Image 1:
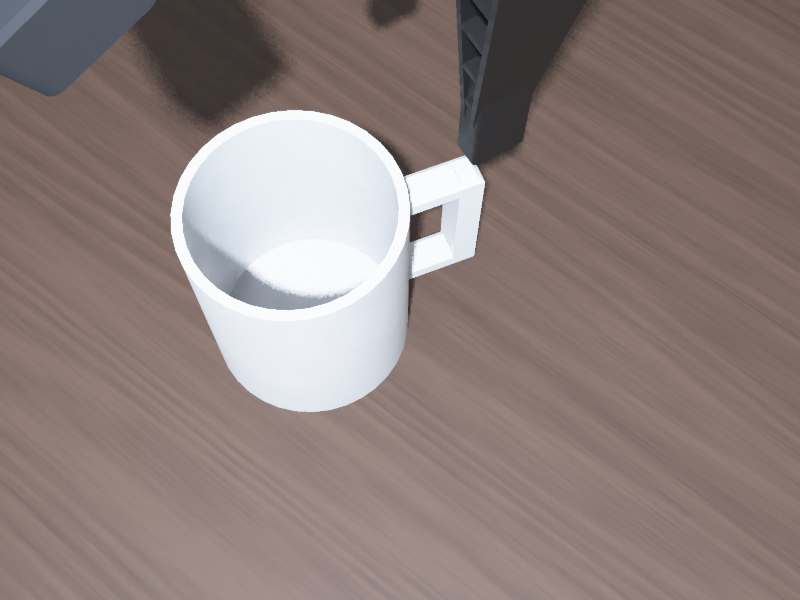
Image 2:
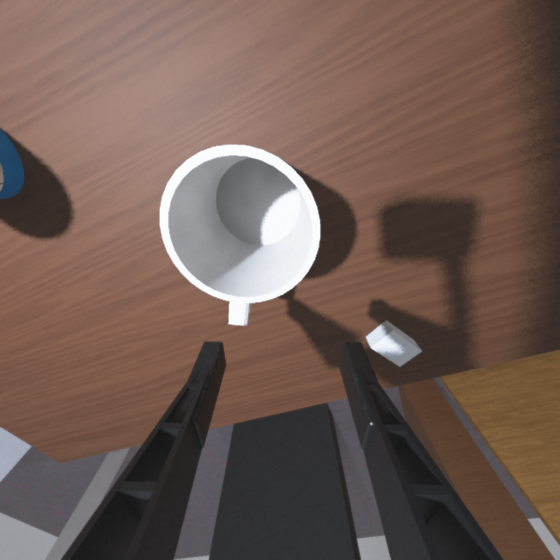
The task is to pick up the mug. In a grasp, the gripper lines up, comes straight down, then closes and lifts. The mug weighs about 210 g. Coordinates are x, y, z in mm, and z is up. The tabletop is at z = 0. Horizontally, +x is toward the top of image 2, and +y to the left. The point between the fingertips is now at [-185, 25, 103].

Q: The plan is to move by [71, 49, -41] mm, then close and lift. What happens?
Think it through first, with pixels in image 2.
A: Open fingertips: [139, 206] and [251, 206]
Their height above the table: 62 mm
Way in: clear.
The fingers overlap it by 27 mm from their tips.
Width at the pads: 7 mm
Once gripped, the pads press on it head-on.
Weight: about 210 g
Center of mass: [252, 223], 36 mm horizontally from the middle of where it's gripped
The pads can hold that.
Answer: It's held firmly, and lifts cleanly.

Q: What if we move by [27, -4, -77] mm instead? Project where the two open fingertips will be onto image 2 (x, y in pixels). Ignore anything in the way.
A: [247, 254] and [327, 254]

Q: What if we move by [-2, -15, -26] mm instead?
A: [256, 326] and [353, 326]

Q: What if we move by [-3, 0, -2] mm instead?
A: [226, 355] and [338, 356]

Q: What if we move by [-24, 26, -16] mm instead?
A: [195, 362] and [291, 362]
